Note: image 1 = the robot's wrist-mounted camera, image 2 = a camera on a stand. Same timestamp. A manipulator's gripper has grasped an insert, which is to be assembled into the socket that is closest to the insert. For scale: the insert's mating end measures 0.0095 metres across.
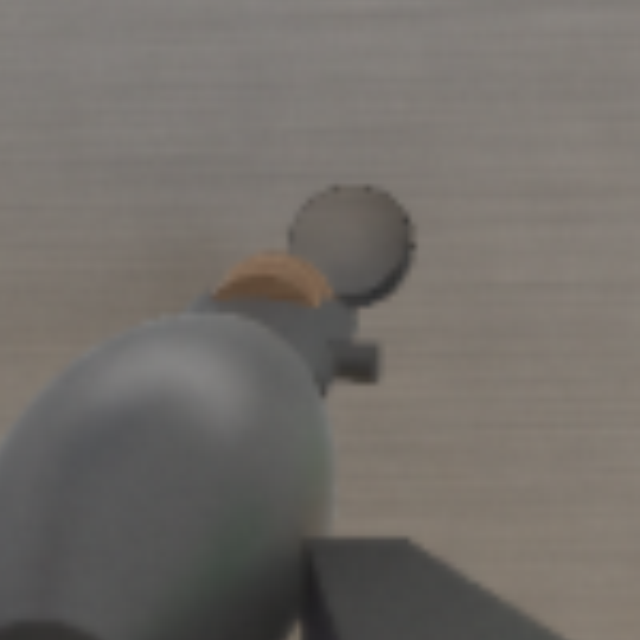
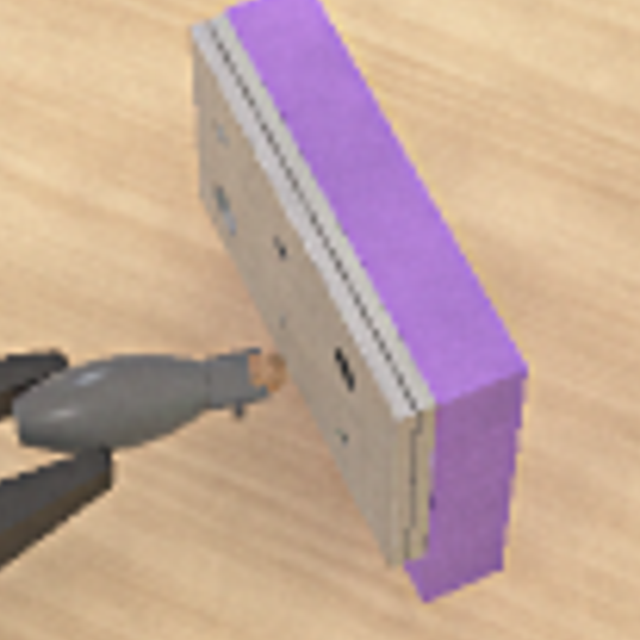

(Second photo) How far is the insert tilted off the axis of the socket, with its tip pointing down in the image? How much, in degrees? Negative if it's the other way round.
+11
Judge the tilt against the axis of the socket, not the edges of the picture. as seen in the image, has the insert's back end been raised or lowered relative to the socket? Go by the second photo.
it's been raised.
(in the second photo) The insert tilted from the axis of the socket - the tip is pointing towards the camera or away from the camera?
towards
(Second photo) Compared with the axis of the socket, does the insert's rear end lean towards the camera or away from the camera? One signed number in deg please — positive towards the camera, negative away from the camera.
-14
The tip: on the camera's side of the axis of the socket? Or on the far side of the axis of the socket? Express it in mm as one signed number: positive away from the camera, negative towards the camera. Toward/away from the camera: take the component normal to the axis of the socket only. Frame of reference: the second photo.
+4
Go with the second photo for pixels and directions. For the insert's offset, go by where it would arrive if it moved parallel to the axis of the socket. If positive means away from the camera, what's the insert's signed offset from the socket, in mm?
+4 mm
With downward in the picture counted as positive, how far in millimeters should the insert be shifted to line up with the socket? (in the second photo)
+5 mm
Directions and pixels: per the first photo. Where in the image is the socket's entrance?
x=350, y=247
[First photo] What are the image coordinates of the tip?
x=285, y=294
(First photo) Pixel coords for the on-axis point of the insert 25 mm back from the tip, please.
x=213, y=420
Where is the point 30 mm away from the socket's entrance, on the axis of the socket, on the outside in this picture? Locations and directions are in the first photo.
x=389, y=335
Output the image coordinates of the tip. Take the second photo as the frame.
x=286, y=368
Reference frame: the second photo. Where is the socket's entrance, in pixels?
x=344, y=369
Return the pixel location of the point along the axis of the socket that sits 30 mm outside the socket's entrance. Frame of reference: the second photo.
x=227, y=417
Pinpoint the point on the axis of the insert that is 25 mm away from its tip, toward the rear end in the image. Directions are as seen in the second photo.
x=182, y=389
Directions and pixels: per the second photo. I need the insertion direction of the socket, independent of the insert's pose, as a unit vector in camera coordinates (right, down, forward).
[0.92, -0.34, 0.20]
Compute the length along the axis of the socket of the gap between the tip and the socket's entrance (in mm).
12
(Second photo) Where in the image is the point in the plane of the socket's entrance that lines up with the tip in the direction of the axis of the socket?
x=333, y=349
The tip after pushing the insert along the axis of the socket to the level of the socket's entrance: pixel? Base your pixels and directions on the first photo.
x=275, y=262
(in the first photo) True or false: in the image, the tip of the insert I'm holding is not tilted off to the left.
True
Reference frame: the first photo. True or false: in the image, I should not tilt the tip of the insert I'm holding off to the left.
False
